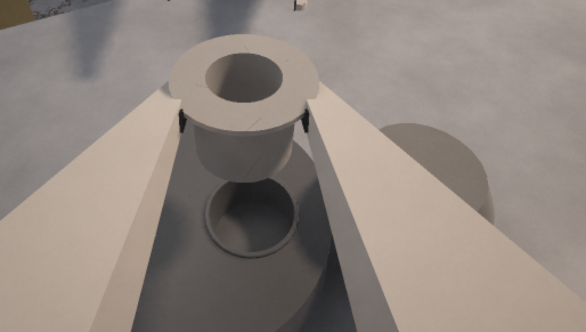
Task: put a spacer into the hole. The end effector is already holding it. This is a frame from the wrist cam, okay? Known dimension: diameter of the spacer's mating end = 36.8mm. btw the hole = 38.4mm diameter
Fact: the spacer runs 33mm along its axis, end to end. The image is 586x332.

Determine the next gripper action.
Swing the spacer's upper end 3° to the left, pivoting on its bottom. Move the spacer 1.2 mm to the right and 1.9 mm nearer to the camera. Then slide it straight in.
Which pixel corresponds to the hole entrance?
[251, 210]
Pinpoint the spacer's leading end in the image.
[243, 142]
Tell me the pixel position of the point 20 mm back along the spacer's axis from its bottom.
[243, 104]
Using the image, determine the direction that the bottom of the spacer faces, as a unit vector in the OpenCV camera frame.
[0.00, 0.77, 0.64]
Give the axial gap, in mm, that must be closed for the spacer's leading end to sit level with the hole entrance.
44.3 mm
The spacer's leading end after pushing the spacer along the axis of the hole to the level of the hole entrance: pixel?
[248, 206]
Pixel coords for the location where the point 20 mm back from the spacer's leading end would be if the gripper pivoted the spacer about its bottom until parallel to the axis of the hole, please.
[241, 105]
